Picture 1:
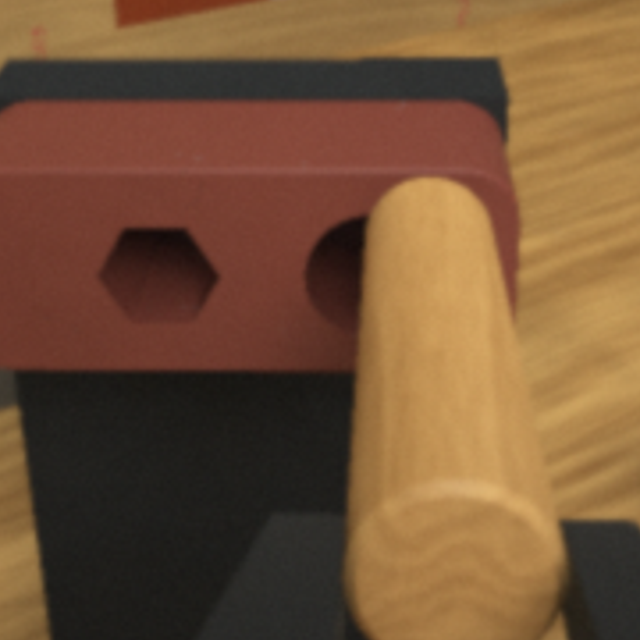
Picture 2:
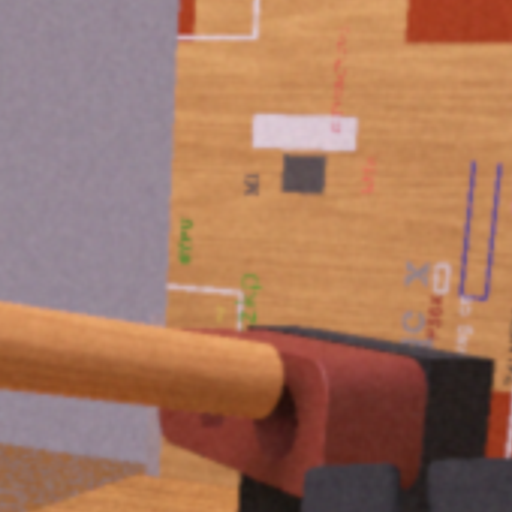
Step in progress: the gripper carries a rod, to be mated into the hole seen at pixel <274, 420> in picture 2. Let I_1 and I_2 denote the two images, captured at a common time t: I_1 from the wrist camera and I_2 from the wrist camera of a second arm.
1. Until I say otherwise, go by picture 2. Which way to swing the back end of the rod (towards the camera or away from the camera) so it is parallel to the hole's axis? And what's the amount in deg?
0 degrees
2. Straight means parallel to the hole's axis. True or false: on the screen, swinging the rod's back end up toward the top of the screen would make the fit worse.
True
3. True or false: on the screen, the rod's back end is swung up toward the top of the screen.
True
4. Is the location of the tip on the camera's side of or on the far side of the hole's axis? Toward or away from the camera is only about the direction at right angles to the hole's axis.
Camera's side
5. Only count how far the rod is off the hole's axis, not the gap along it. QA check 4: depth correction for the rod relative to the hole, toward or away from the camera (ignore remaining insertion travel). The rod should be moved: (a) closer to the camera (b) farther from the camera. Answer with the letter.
b
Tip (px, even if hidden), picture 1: (428, 236)
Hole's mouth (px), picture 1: (373, 277)
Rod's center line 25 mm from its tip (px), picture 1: (433, 289)
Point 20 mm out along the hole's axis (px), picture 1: (373, 333)
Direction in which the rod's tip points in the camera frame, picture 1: [0.04, -0.32, 0.95]
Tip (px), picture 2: (264, 381)
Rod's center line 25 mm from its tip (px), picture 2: (183, 370)
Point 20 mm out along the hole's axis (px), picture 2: (213, 422)
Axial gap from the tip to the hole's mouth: 0.0098 m
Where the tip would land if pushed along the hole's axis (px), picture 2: (294, 381)
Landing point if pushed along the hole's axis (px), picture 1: (426, 212)
